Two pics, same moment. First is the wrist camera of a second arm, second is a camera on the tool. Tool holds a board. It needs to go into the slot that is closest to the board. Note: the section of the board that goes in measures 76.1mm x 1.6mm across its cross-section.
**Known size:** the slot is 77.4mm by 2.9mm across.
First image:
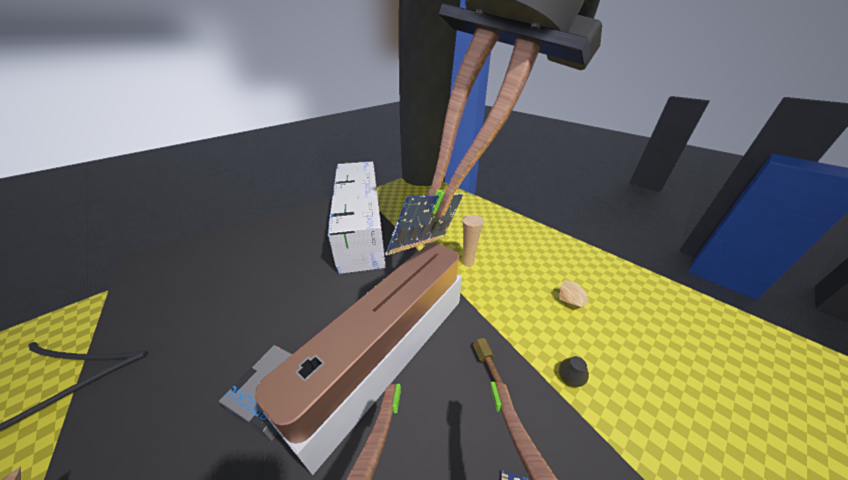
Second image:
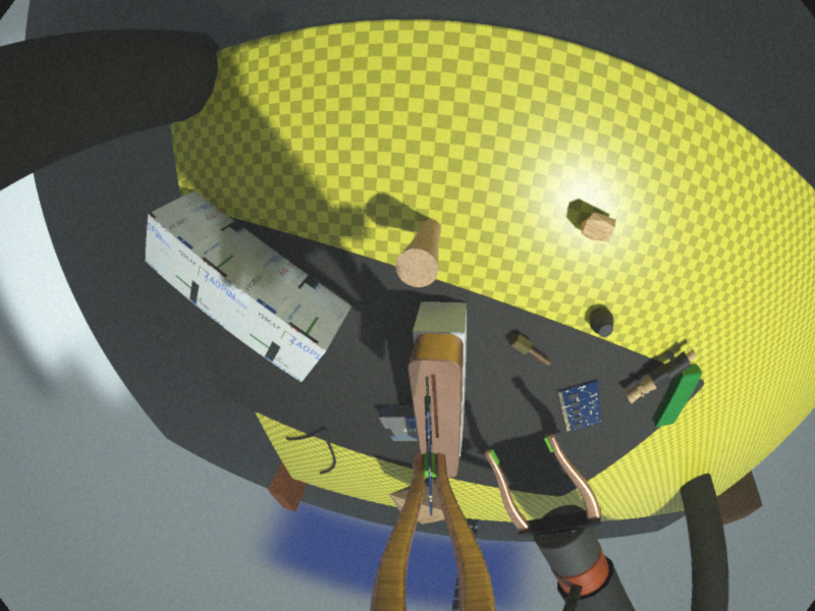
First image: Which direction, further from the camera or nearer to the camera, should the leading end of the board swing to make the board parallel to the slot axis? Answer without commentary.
Further
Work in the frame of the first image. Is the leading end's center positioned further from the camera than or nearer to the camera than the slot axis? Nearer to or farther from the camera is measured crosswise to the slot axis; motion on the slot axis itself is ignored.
Further
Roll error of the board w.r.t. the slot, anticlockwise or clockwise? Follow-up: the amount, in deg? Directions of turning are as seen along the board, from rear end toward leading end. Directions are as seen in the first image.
0.0°
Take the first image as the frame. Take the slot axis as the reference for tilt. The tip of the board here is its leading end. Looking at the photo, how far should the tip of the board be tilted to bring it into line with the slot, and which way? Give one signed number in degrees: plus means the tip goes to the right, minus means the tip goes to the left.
22.3°
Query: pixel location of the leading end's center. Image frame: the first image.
(418, 245)
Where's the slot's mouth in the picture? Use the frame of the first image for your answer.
(409, 279)
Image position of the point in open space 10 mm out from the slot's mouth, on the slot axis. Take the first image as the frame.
(408, 269)
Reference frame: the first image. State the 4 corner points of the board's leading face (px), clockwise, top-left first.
(386, 253), (441, 237), (442, 238), (388, 255)
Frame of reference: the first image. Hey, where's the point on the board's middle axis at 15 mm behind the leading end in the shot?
(426, 227)
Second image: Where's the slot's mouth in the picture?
(435, 410)
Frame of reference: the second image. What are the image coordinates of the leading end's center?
(428, 429)
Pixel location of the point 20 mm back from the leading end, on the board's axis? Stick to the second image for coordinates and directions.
(429, 447)
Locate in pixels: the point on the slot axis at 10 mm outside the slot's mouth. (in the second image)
(433, 421)
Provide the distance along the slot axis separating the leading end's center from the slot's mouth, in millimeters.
25.0
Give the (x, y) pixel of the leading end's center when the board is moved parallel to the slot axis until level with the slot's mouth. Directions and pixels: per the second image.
(434, 399)
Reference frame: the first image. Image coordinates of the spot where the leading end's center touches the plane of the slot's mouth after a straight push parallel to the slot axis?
(419, 269)
